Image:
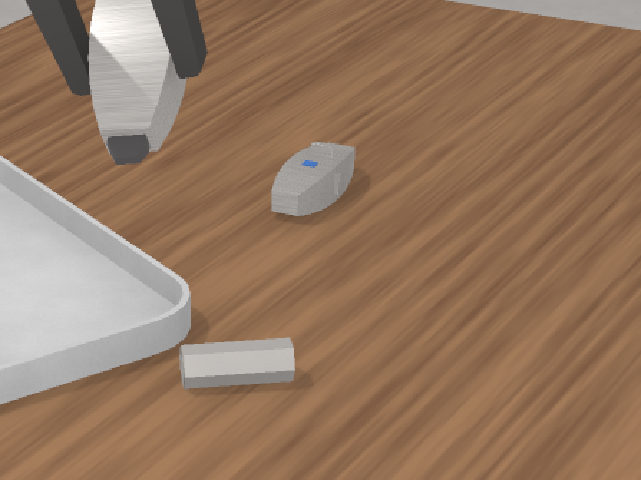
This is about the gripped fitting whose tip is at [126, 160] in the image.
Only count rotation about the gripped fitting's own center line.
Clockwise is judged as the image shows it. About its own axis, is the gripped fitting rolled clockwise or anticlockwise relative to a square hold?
clockwise
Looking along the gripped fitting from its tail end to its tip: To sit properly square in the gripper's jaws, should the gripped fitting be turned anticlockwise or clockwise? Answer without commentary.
clockwise
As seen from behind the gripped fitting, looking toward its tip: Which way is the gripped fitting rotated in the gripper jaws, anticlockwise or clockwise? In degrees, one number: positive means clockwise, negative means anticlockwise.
-9
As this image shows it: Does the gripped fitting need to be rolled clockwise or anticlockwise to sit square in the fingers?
anticlockwise
